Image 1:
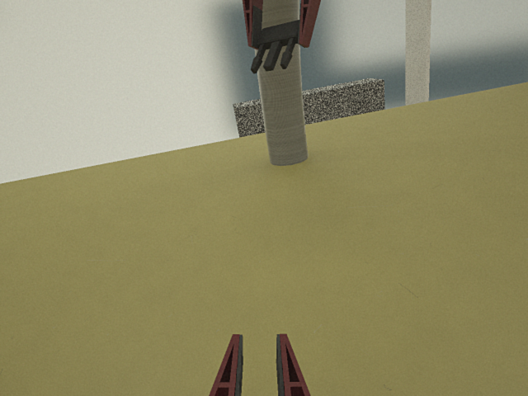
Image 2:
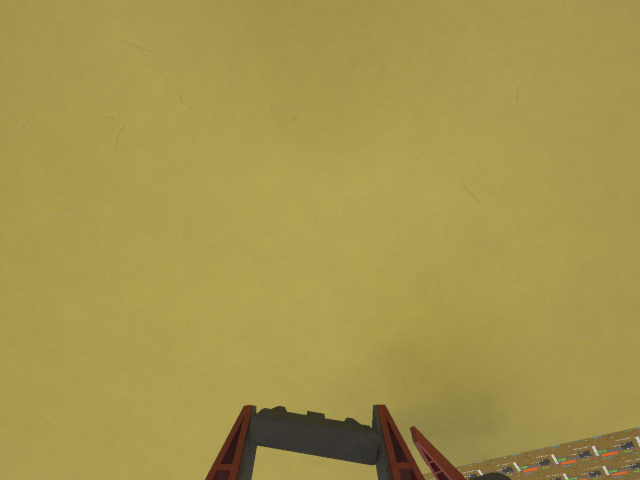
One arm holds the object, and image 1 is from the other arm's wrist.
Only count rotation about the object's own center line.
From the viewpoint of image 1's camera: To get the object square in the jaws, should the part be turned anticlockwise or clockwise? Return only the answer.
clockwise

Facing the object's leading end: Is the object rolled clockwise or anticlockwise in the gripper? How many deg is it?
9 deg anticlockwise

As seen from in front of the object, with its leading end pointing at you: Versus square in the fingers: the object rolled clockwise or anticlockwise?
anticlockwise
